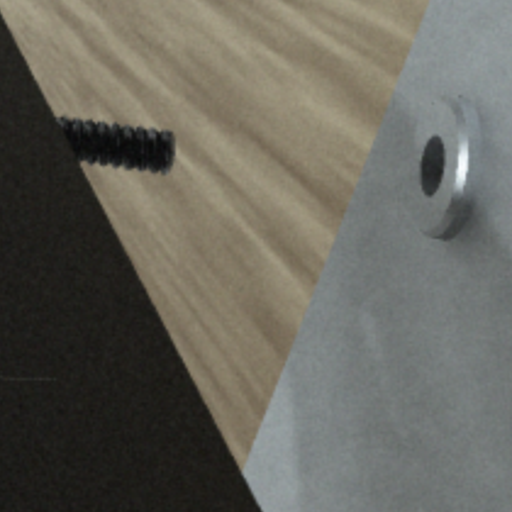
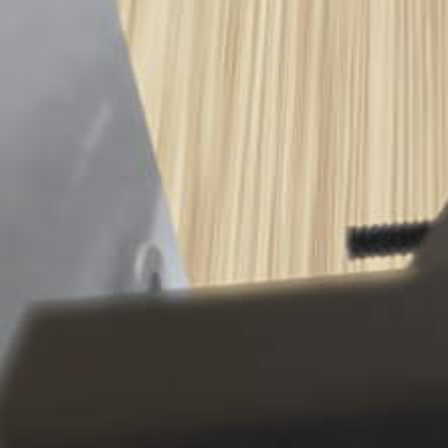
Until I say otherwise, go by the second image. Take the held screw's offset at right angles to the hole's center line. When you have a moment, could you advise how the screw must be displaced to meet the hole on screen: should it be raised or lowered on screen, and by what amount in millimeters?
Lowered, 3 mm
